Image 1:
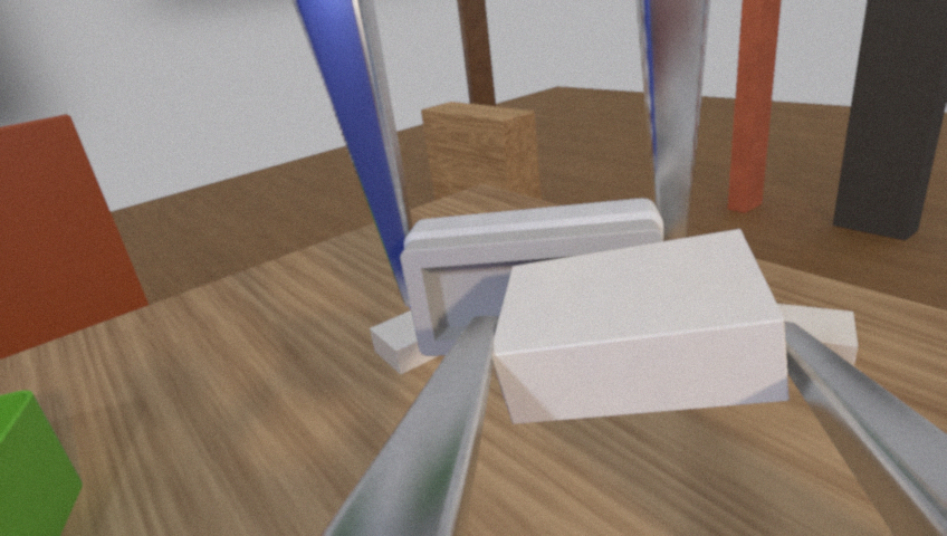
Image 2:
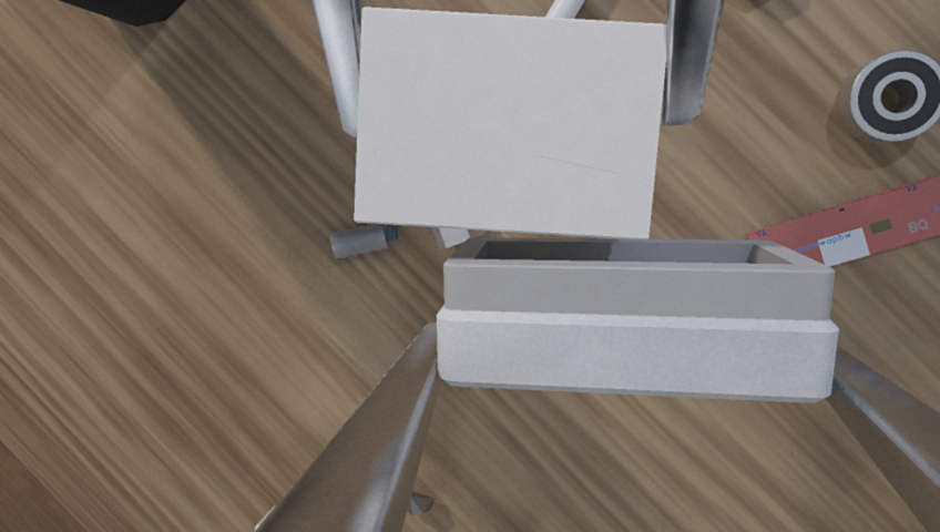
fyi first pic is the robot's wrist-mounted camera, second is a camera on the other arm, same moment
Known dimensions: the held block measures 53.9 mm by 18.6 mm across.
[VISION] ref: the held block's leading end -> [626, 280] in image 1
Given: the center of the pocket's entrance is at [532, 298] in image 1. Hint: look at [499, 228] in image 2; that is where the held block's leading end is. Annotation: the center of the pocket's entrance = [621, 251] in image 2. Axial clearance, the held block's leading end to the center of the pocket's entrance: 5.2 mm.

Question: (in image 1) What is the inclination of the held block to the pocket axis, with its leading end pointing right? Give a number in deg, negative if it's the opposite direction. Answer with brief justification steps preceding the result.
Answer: Leading end at [626, 280]
30 mm back along its center line: [632, 353]
If it were straight, that would be at [641, 341]
The difference has a component of 8.9 px left
At about 5.05 px/mm, that's 8.9 / 5.05 = 1.8 mm
Its rear end leans asin(1.8 / 30) = 3° that way, so its leading end points right
Final answer: 3

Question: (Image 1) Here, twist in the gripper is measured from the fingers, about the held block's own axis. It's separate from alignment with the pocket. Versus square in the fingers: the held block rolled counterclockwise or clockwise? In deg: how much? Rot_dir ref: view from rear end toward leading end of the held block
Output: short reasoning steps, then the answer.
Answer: Across its leading end, its midline runs from [521, 296] to [743, 263]
Square in the fingers, that would run from [518, 276] to [742, 285]
So it's rolled about 13° counterclockwise
Final answer: 13 degrees counterclockwise

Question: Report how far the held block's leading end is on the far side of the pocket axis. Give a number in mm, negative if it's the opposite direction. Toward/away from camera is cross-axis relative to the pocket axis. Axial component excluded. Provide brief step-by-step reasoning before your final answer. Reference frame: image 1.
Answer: Image 1: leading end at [626, 280], pocket at [532, 298]
Image 2: leading end at [499, 228], pocket at [621, 251]
Let g be the gap along the axis, d the offset away from image 1's camera, and s the offset to the right in image 1
s ≈ 24.3 mm
In image 1 it looks -6.8 mm out along the axis: 0.44 g + 0.89 d - 0.16 s = -6.8
In image 2 it looks 3.7 mm out along the axis: 0.98 g + 0.17 d - 0.01 s = 3.7
Solving: g = 5.0 mm, d = -5.8 mm
Final answer: -5.8

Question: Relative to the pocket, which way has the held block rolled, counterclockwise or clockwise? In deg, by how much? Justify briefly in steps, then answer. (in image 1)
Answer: Across its leading end, its midline runs from [521, 296] to [743, 263]
Matched to the pocket, that would run from [519, 285] to [743, 275]
So it's rolled about 7° counterclockwise
Final answer: 7 degrees counterclockwise

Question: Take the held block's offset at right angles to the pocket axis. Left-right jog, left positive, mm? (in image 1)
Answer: 24.3 mm

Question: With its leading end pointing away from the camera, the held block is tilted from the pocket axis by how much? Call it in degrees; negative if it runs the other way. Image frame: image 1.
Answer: -5
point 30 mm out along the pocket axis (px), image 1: [525, 357]
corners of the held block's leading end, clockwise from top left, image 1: [513, 265], [739, 228], [746, 296], [530, 325]
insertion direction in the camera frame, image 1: [0.14, -0.39, 0.91]
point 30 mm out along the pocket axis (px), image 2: [627, 98]
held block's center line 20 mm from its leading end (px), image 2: [506, 126]
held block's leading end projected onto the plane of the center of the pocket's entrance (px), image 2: [499, 254]
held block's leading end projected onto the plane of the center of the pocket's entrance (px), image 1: [624, 272]

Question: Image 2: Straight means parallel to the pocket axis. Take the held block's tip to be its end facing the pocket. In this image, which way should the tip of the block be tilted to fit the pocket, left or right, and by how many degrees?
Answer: Right, 3 degrees

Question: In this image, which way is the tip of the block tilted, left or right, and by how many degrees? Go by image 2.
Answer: Left, 3 degrees
